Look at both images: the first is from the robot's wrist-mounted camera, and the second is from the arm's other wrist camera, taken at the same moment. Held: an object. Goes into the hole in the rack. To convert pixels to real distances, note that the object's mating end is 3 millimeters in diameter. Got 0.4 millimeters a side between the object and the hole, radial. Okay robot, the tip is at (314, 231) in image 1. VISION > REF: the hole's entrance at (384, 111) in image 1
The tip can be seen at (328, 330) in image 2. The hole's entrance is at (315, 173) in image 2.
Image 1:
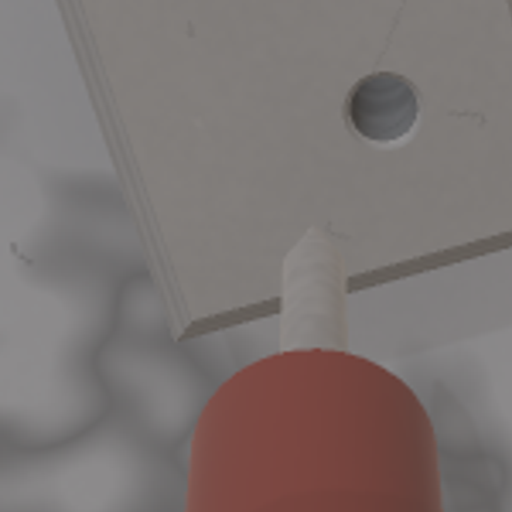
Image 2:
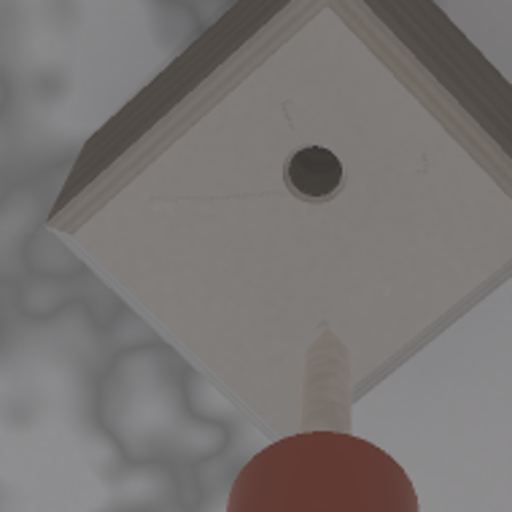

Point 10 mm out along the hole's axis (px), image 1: (391, 171)
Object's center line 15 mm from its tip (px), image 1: (314, 367)
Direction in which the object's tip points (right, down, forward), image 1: [0.00, -0.42, 0.91]
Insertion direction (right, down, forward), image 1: [-0.01, -0.37, 0.93]
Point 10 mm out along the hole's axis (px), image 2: (304, 227)
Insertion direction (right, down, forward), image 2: [0.05, -0.43, 0.90]
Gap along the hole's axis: 18.2 mm
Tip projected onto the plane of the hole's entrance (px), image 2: (343, 221)
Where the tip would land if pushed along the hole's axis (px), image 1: (310, 115)
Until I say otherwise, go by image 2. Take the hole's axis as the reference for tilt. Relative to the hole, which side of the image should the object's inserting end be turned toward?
Right
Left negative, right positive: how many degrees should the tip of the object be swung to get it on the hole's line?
3°
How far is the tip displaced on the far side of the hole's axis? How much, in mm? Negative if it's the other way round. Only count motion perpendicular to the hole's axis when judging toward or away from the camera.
3.2
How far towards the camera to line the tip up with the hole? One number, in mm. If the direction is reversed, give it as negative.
3.2
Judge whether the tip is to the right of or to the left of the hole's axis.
Right
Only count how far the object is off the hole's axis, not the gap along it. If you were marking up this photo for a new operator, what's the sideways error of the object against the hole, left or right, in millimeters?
Right, 2.6 mm
